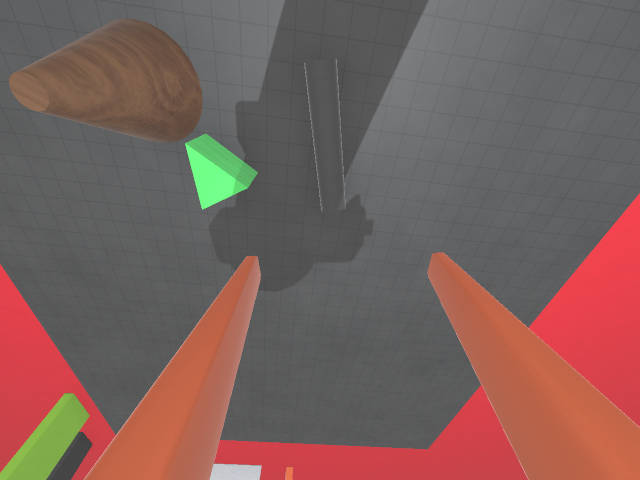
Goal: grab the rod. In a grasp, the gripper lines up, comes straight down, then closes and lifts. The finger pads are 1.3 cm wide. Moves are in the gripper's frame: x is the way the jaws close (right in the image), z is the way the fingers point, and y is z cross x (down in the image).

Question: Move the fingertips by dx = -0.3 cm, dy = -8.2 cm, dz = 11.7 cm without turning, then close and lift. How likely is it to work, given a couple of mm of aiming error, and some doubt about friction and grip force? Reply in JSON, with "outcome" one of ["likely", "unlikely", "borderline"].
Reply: {"outcome": "borderline"}

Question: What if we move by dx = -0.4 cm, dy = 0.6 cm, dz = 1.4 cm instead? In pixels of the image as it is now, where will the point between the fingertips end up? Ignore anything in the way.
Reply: (333, 257)

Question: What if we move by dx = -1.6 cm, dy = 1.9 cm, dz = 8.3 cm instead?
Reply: (312, 217)

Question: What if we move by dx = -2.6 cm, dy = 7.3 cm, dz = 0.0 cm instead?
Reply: (295, 364)

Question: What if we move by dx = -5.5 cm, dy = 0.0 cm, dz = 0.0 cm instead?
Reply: (217, 266)
